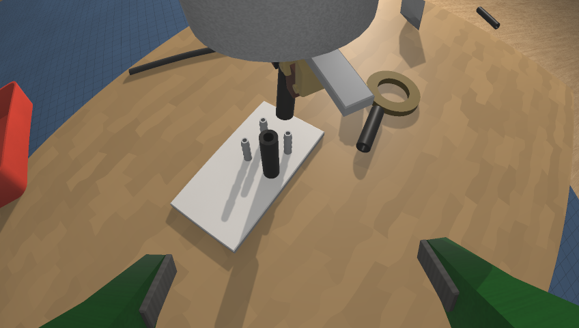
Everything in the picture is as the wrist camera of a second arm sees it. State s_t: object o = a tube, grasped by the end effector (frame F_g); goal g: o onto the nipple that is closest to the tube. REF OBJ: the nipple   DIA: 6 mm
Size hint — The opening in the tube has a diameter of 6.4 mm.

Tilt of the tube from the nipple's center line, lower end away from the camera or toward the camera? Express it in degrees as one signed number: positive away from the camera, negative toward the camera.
-8
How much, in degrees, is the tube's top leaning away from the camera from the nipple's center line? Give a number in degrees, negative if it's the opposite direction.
8
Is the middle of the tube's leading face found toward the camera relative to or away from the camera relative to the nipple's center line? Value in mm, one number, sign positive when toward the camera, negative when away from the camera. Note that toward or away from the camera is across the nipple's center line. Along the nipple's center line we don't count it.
-5.5
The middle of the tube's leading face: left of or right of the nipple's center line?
left
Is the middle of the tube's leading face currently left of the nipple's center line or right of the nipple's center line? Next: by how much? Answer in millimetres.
2.1 mm left
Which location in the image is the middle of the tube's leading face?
[284, 114]
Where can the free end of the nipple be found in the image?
[287, 133]
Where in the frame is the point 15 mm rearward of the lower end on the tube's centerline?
[286, 96]
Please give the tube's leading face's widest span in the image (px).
18
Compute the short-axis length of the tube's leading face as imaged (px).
12
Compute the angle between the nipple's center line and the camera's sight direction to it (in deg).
37
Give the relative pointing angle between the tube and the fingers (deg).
17
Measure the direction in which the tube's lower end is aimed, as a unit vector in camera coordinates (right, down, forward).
[-0.07, 0.63, 0.77]
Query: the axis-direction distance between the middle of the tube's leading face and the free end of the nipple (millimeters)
12.8
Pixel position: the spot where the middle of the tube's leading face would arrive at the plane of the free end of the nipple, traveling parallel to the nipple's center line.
[284, 126]
